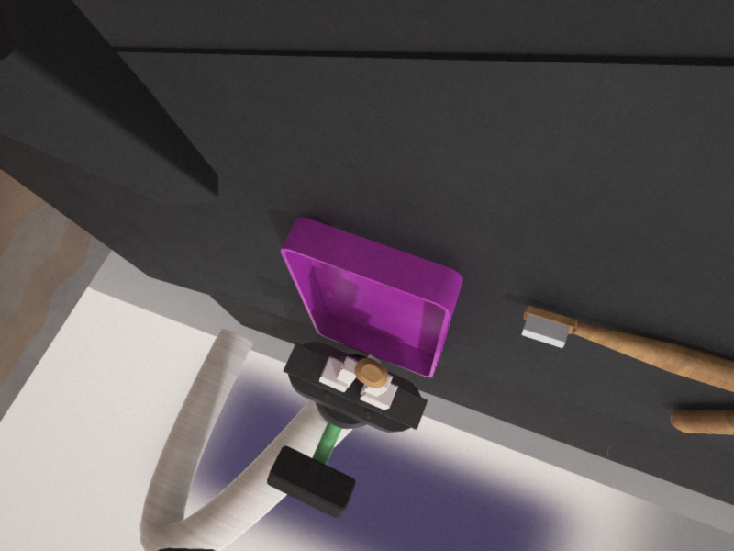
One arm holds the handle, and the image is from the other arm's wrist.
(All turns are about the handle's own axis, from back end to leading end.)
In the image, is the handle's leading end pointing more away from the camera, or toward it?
Toward

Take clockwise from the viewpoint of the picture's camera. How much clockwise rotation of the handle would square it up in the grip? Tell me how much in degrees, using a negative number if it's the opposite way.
-9

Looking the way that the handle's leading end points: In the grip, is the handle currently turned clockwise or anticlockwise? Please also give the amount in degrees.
Anticlockwise, 9 degrees

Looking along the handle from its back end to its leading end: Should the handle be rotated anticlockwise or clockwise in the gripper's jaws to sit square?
Clockwise
